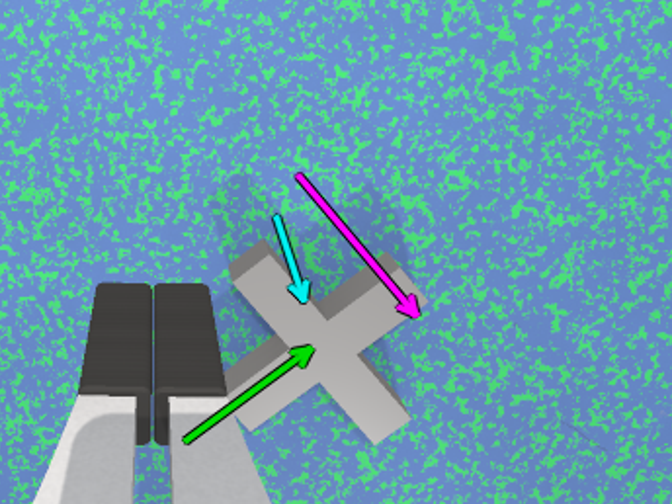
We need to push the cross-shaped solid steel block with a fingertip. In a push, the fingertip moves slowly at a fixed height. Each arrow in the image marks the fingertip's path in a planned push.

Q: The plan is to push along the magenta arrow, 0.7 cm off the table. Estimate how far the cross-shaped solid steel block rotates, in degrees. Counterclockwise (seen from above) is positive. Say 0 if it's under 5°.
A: -32
